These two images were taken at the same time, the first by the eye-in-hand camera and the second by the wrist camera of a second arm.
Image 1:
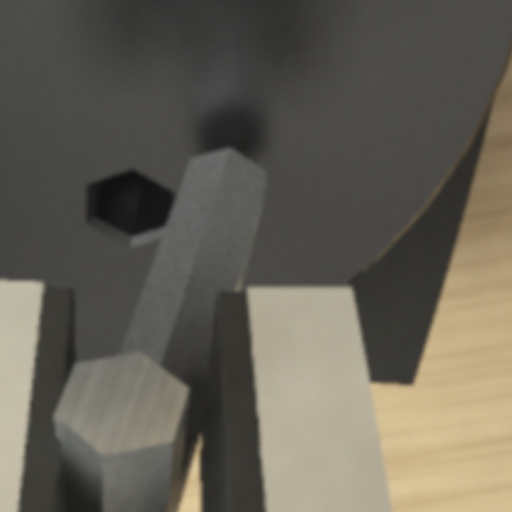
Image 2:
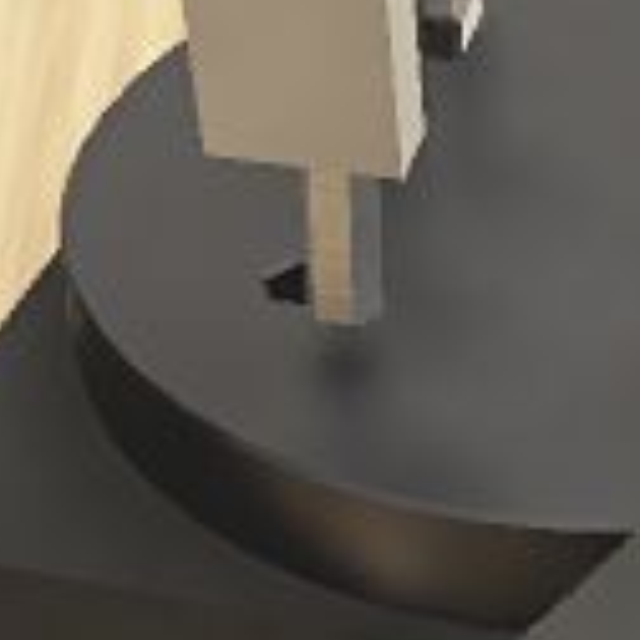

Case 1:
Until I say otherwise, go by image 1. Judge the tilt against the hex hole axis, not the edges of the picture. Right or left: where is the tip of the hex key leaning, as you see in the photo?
right
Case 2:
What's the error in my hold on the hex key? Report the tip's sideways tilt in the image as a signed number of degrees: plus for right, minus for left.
7°
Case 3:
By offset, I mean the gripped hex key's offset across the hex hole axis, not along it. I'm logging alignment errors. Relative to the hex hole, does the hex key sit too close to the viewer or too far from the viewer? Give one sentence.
It sits too close to the viewer.
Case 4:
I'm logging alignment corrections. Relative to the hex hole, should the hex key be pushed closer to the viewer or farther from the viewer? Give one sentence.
It should be pushed farther from the viewer.
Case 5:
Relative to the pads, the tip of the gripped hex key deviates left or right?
Right
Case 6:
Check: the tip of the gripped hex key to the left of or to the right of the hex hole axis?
Right
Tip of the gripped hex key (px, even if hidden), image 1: (228,178)
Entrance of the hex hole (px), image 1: (131,209)
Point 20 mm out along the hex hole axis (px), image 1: (98,368)
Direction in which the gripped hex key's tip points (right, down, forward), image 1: [0.26, -0.50, 0.83]
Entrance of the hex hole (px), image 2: (305,279)
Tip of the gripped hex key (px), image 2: (345,311)
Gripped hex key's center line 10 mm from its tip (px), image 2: (342,220)
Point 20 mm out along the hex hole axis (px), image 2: (291,111)
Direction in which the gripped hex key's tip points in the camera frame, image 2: [0.00, 0.88, 0.47]
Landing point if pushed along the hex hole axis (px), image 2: (347,337)
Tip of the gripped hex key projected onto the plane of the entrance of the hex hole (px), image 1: (230,157)
